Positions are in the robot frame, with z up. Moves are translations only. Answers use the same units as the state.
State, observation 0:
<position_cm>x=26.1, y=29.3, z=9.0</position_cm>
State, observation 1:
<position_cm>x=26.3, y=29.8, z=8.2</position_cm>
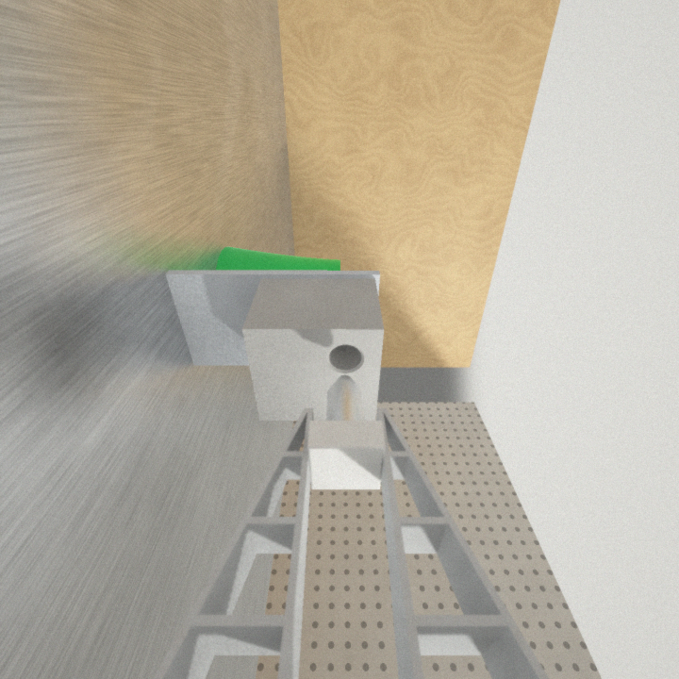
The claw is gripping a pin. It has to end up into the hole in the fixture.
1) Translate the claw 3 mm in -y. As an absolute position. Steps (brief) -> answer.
Now at x=26.3, y=29.8, z=8.2
Move by x=0.0, y=-0.3, z=0.0
x: 26.3 + 0.0 = 26.3
y: 29.8 - 0.3 = 29.5
z: 8.2 + 0.0 = 8.2
So: x=26.3, y=29.5, z=8.2
